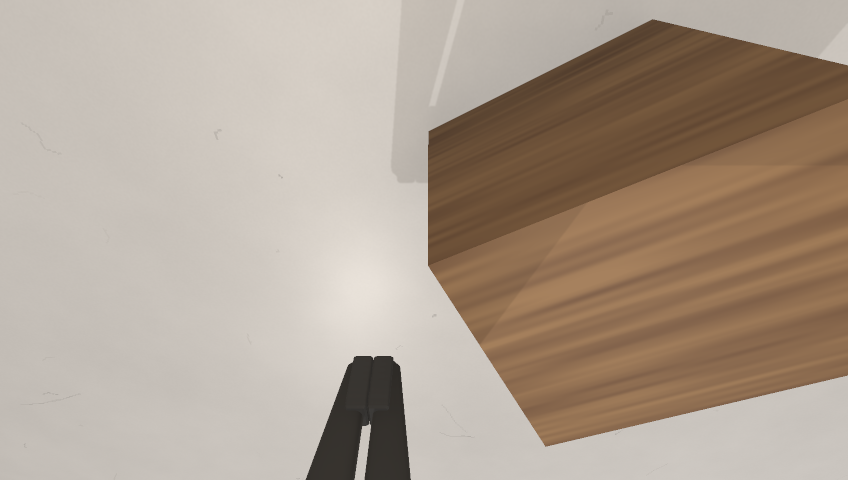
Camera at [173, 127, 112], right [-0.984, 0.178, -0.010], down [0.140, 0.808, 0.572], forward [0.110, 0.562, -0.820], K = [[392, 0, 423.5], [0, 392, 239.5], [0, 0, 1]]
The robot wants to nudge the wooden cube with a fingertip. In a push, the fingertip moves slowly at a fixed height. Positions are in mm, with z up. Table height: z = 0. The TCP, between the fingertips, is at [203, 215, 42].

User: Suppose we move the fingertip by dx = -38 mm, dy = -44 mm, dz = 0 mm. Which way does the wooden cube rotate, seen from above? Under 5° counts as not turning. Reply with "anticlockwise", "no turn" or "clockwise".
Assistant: clockwise

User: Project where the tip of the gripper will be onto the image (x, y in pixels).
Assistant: [501, 209]

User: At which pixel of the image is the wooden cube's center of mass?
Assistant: [599, 229]

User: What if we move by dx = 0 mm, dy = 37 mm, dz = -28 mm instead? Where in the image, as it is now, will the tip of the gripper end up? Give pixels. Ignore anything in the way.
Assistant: [406, 364]

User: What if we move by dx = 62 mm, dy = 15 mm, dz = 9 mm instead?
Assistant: [185, 443]
